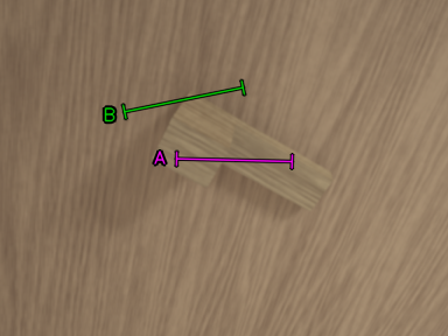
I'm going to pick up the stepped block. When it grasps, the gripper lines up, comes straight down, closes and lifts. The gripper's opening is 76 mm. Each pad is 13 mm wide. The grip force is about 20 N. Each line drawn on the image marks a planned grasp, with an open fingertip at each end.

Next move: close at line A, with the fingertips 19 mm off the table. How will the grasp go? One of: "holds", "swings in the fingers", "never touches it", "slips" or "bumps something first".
slips
